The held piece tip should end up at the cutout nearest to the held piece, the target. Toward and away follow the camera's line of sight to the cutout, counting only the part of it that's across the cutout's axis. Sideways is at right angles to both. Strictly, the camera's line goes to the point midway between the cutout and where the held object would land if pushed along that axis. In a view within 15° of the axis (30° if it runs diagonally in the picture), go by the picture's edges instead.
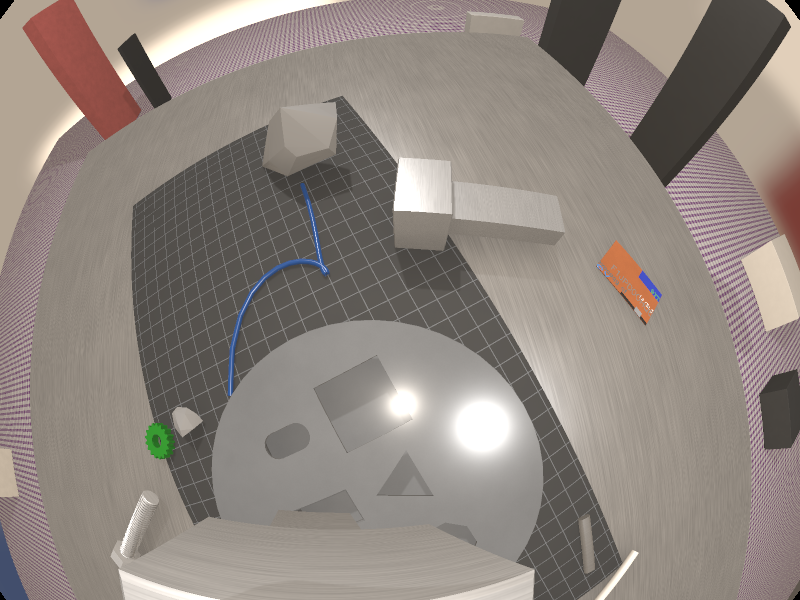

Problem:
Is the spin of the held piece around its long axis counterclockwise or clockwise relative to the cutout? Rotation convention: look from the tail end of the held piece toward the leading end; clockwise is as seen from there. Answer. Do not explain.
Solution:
clockwise

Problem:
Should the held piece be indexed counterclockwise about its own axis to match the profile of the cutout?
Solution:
yes

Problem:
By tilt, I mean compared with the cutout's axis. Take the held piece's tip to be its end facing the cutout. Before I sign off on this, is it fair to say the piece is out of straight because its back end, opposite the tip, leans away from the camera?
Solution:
No

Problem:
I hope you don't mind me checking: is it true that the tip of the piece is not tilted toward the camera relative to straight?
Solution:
Yes

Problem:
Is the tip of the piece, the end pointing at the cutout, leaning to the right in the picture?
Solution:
No

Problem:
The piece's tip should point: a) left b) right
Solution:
b

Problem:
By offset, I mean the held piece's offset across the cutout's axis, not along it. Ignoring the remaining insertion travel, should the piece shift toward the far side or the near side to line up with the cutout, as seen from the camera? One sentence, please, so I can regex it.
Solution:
It should shift toward the far side.

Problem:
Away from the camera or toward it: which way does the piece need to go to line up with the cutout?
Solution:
away
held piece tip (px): (314, 530)
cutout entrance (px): (328, 516)
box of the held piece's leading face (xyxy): [278, 509, 350, 548]
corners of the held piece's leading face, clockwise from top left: (278, 509), (349, 512), (350, 548), (279, 546)
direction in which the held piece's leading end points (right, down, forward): [-0.28, 0.44, 0.85]
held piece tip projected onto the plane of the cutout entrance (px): (329, 510)
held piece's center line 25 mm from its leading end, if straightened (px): (301, 547)
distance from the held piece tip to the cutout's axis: 5.2 mm
